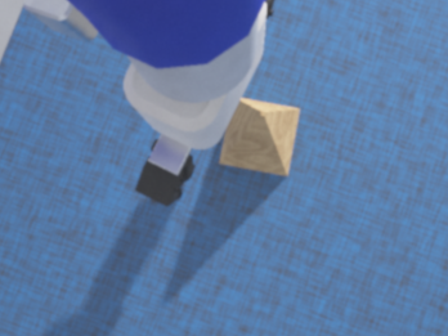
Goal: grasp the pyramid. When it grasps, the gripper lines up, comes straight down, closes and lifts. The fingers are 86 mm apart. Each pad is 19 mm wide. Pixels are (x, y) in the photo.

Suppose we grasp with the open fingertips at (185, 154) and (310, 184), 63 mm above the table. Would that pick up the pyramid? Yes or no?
No
